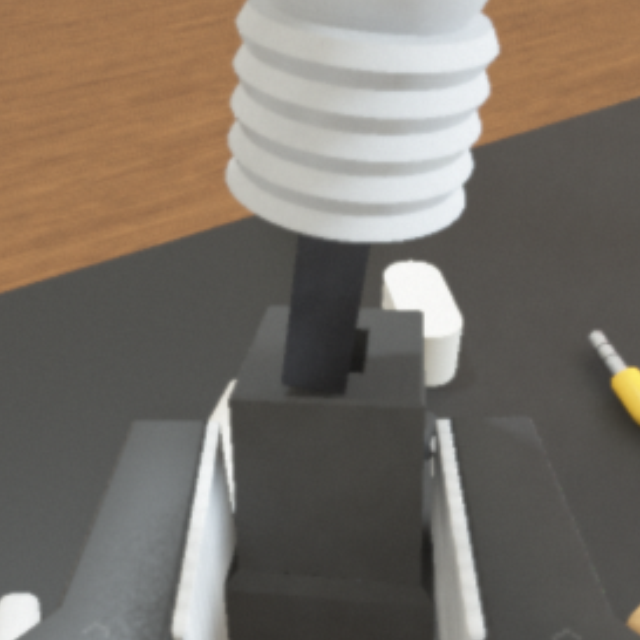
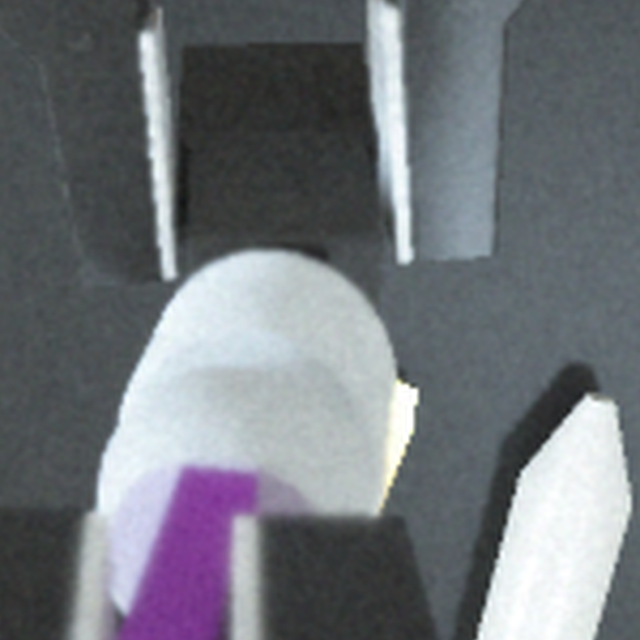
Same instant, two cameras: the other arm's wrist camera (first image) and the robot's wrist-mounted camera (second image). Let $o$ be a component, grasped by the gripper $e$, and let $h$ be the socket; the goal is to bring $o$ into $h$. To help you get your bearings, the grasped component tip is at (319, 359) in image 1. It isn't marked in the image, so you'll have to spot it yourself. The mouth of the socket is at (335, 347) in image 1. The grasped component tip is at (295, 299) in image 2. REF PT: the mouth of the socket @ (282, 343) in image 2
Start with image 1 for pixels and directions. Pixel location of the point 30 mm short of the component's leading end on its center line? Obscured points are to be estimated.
(362, 58)

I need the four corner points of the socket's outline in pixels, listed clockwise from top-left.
(311, 325), (369, 327), (363, 372), (298, 370)

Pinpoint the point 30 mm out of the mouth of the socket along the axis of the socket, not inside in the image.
(331, 55)

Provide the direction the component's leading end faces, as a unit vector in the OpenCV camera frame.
[-0.08, 0.86, 0.50]

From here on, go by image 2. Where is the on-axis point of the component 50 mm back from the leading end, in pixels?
(214, 576)

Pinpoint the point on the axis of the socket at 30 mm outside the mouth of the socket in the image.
(294, 537)

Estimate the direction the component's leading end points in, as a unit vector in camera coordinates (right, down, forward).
[0.23, -0.34, 0.91]

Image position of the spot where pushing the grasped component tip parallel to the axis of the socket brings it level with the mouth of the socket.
(295, 292)

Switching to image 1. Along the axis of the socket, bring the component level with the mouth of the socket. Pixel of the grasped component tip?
(319, 371)

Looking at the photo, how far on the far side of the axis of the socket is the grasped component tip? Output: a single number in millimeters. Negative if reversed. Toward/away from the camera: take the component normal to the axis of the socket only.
-5.7

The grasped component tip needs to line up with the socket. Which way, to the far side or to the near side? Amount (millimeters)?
Far side, 5.7 mm

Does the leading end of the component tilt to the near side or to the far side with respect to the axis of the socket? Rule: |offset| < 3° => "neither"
Far side

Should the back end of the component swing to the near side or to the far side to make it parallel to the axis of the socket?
Far side

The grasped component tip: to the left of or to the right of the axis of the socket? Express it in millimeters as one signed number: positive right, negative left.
-1.7

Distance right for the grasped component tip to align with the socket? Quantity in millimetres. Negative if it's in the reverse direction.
1.7

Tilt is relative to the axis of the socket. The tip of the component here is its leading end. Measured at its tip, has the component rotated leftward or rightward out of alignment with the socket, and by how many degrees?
Leftward, 8°

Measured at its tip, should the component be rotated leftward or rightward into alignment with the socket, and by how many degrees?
Rightward, 8°

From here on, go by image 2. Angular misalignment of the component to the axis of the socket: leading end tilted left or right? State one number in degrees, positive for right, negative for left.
8

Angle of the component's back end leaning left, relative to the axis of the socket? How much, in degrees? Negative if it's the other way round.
8
